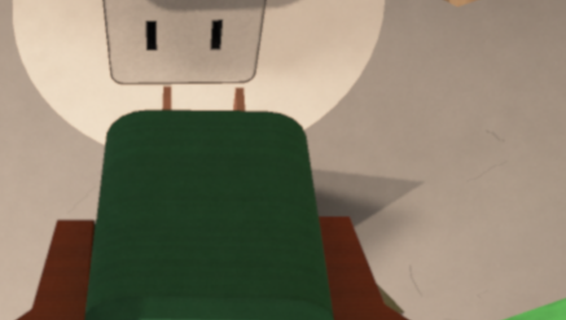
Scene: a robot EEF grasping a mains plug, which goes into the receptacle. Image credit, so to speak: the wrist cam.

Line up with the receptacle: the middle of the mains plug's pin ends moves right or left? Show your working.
Leading end at [202, 98], receptacle at [183, 35]
Gap along the axis ≈ 16.8 mm
Pushed straight in, it lands at [198, 40]
Its miss has a component of 14.6 px right
Scale that way ≈ 5.11 px/mm
Offset = 14.6 / 5.11 = 2.9 mm
Final answer: Left
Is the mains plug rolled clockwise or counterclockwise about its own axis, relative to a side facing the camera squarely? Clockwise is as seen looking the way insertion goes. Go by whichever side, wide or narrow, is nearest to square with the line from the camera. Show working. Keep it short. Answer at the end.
Across its leading end, its midline runs from [163, 98] to [242, 99]
Square to the camera, that would run from [163, 99] to [242, 97]
So it's rolled about 3° clockwise
Final answer: Clockwise
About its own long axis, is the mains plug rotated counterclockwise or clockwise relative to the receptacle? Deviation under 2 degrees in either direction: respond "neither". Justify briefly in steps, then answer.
Across its leading end, its midline runs from [163, 98] to [242, 99]
Matched to the receptacle, that would run from [163, 98] to [242, 99]
So it's rolled about 0°
Final answer: neither
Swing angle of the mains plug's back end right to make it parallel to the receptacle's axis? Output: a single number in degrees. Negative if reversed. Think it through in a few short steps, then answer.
Leading end at [202, 98]
30 mm back along its center line: [204, 234]
If it were straight, that would be at [211, 234]
The difference has a component of 7.4 px left
At about 6.6 px/mm, that's 7.4 / 6.6 = 1.1 mm
Its back end leans asin(1.1 / 30) = 2° that way, so its leading end points right
Final answer: 2
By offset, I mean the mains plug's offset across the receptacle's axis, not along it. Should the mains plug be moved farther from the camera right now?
No
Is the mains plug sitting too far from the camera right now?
Yes
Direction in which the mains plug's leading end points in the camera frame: [0.03, -0.81, 0.58]
